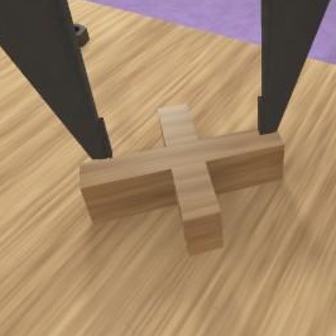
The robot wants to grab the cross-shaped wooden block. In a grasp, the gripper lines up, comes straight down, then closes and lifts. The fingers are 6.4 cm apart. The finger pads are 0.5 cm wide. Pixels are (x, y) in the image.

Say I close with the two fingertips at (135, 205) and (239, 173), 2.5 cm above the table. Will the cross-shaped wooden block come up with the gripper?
Yes.
